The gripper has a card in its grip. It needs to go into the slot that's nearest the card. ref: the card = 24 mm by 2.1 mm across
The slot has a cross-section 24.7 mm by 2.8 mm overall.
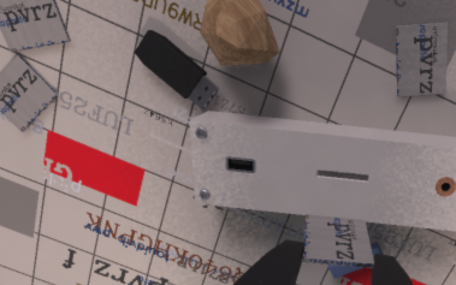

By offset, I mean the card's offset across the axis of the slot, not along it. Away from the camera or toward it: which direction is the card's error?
Away from the camera.
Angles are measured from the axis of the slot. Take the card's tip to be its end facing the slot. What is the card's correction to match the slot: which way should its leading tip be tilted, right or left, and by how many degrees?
Right, 8 degrees
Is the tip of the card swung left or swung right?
It's swung left.
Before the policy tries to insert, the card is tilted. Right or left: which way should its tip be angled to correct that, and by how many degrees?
Right, 8 degrees
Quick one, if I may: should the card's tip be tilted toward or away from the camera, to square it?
Away
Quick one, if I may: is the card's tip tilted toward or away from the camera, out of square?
Toward
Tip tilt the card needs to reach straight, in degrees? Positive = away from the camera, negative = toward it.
+3°
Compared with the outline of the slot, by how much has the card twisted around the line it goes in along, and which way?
Clockwise, 3°.
